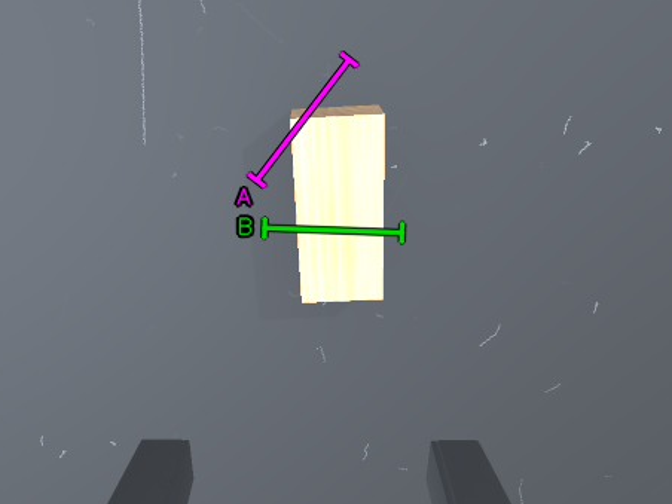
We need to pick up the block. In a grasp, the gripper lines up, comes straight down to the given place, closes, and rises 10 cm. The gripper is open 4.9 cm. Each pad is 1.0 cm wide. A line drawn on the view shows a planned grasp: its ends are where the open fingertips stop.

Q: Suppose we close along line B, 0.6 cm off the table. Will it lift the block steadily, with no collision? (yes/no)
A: yes
